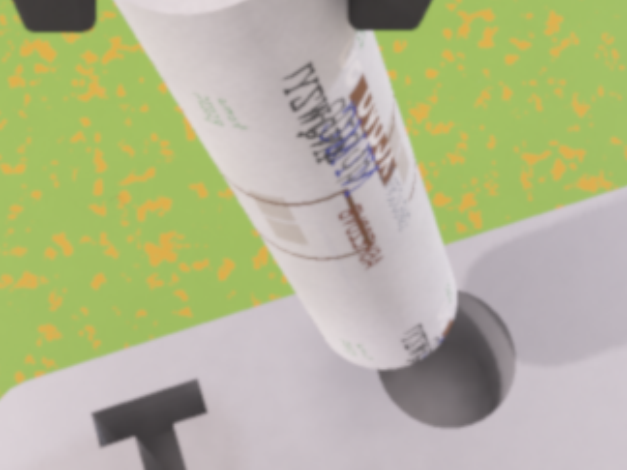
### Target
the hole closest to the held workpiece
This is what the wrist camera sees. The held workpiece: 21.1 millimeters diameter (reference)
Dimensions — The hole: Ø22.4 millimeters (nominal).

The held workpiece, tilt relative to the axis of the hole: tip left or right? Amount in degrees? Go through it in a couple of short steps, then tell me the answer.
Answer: Tip at (384, 297)
50 mm back along its center line: (320, 160)
If it were straight, that would be at (398, 198)
The difference has a component of 76.0 px left
At about 8.7 px/mm, that's 76.0 / 8.7 = 8.7 mm
Its upper end leans asin(8.7 / 50) = 10° that way, so its tip points right
Final answer: 10 degrees right
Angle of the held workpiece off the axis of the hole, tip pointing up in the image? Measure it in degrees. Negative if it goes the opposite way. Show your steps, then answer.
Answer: Tip at (384, 297)
50 mm back along its center line: (320, 160)
If it were straight, that would be at (398, 198)
The difference has a component of 43.0 px up in the image
At about 8.32 px/mm, that's 43.0 / 8.32 = 5.2 mm
Its upper end leans asin(5.2 / 50) = 6° that way, so its tip points down in the image
Final answer: -6
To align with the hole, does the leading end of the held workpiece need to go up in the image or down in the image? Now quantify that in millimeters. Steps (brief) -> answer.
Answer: Tip at (384, 297), hole at (445, 356)
Gap along the axis ≈ 25.9 mm
Pushed straight in, it lands at (378, 333)
Its miss has a component of 24.6 px up in the image
Scale that way ≈ 6.24 px/mm
Offset = 24.6 / 6.24 = 3.9 mm
Final answer: 3.9 mm down
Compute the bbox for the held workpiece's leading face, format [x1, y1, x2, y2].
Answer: [313, 230, 456, 368]
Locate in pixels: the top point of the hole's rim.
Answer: (440, 288)
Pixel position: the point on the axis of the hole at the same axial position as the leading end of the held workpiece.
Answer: (458, 323)
